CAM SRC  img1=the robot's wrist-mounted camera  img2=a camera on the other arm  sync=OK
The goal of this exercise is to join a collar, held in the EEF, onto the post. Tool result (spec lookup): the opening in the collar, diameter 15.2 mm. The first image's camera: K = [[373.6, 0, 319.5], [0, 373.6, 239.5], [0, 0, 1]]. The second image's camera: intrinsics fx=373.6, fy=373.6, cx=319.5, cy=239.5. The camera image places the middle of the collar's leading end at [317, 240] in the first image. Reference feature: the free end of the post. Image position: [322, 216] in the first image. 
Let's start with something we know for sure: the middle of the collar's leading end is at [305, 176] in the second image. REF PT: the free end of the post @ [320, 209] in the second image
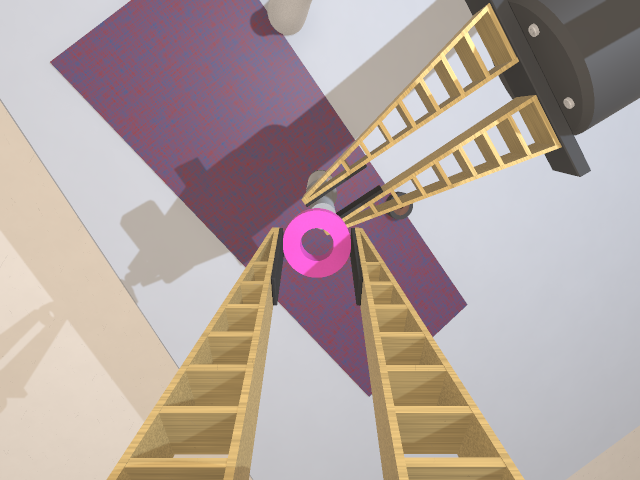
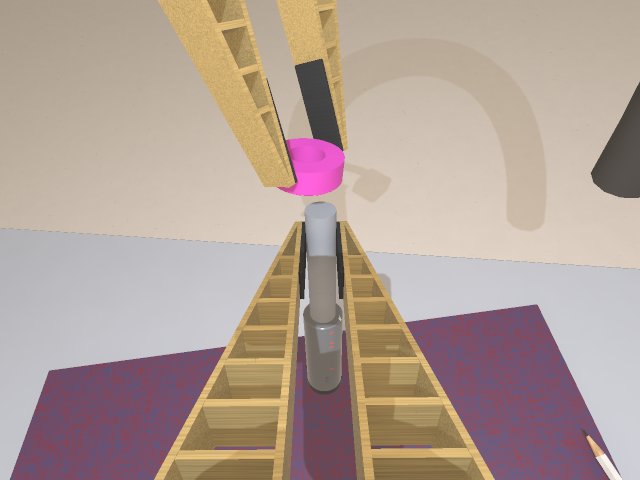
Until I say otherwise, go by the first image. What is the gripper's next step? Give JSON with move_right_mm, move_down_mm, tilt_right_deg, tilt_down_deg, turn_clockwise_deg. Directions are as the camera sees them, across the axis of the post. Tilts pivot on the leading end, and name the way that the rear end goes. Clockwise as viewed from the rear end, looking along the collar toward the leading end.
{"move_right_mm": 2.7, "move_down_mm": -8.9, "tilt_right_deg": 1, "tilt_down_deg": 5, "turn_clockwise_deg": 0}
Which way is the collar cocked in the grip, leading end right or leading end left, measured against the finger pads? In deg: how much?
1.3° right
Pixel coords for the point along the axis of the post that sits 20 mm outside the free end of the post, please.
[323, 226]
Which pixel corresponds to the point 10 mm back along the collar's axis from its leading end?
[316, 244]
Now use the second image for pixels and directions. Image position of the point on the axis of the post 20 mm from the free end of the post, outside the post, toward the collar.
[319, 167]
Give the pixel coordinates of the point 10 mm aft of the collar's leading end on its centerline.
[306, 154]
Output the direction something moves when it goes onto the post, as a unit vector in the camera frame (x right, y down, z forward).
[0.02, 0.80, 0.61]
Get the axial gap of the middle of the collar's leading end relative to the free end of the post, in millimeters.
12.2
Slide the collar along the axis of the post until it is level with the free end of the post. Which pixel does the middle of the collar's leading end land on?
[307, 201]
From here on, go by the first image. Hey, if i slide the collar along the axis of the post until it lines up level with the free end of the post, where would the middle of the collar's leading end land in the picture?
[317, 233]
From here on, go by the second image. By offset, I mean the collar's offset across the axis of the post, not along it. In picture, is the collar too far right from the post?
No
